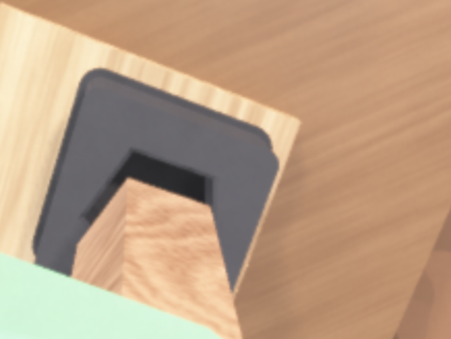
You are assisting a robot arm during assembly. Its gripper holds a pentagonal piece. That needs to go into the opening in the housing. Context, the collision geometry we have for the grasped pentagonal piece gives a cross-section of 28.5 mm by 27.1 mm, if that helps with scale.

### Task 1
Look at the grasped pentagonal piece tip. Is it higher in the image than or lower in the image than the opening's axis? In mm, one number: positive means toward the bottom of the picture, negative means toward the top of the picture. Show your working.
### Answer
Tip at x=151, y=243, opening at x=155, y=219
Gap along the axis ≈ 26.5 mm
Pushed straight in, it lands at x=147, y=214
Its miss has a component of 5.5 px toward the top of the picture
Scale that way ≈ 4.11 px/mm
Offset = 5.5 / 4.11 = 1.3 mm
Final answer: -1.3
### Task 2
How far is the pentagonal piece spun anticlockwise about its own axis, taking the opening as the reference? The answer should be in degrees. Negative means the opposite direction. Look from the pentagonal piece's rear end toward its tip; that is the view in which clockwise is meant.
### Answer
0
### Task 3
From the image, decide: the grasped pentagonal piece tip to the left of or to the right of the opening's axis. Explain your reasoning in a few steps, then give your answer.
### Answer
Tip at x=151, y=243, opening at x=155, y=219
Gap along the axis ≈ 26.5 mm
Pushed straight in, it lands at x=147, y=214
Its miss has a component of 7.7 px to the left
Scale that way ≈ 4.24 px/mm
Offset = 7.7 / 4.24 = 1.8 mm
Final answer: Left
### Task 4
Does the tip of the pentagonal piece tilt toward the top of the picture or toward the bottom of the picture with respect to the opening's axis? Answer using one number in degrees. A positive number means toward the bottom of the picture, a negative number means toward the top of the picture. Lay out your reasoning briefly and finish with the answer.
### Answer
Tip at x=151, y=243
30 mm back along its center line: x=152, y=295
If it were straight, that would be at x=156, y=287
The difference has a component of 7.7 px toward the bottom of the picture
At about 5.21 px/mm, that's 7.7 / 5.21 = 1.5 mm
Its rear end leans asin(1.5 / 30) = 3° that way, so its tip points toward the top of the picture
Final answer: -3
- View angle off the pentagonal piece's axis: 18 deg
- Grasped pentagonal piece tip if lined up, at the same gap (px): x=160, y=249
